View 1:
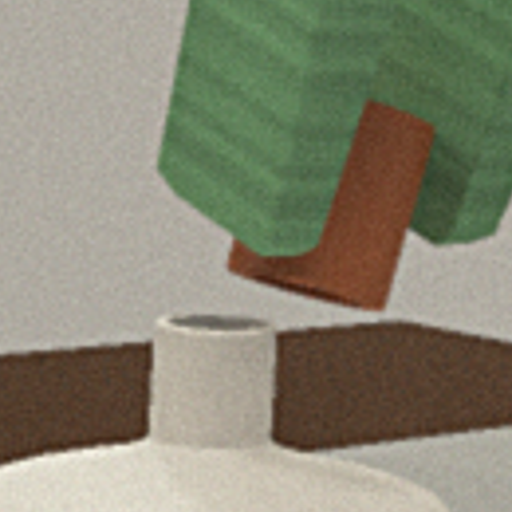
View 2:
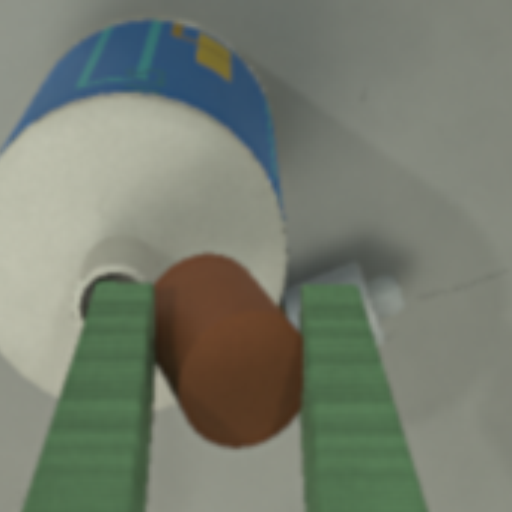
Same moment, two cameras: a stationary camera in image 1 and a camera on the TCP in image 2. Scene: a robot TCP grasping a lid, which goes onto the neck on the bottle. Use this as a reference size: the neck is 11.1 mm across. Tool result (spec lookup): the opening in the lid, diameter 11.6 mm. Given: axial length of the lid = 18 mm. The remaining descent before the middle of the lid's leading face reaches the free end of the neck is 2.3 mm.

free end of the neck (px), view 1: (216, 323)
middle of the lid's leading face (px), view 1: (305, 290)
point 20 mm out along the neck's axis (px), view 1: (229, 108)
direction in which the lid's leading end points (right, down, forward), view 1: [-0.25, 0.95, -0.17]
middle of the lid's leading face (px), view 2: (202, 314)
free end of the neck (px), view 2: (114, 307)
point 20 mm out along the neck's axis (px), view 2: (98, 380)
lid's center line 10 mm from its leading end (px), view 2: (225, 348)
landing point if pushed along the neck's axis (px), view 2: (202, 306)
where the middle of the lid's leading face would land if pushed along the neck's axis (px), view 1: (303, 315)
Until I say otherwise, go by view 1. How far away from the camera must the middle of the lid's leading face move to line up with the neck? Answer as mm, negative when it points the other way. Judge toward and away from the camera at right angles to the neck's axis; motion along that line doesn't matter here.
-7.9
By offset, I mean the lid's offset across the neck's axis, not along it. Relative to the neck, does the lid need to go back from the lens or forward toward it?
Forward toward the lens, 7.9 mm.
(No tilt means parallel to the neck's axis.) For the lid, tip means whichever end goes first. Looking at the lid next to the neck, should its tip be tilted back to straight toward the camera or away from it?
Its tip should be tilted back away from the camera.
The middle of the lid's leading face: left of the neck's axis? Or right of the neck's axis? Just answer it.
right
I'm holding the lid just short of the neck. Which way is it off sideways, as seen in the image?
Right.
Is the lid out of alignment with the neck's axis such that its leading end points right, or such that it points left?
left
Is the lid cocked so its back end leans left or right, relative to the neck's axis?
right
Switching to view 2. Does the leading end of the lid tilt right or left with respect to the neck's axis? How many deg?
left, 17°
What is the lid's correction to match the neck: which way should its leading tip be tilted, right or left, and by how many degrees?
Right, 17 degrees
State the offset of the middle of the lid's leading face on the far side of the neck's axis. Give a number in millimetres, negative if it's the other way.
-1.7
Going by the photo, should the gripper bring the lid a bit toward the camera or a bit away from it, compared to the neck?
A bit away from the camera, 1.7 mm.
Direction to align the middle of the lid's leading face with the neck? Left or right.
left
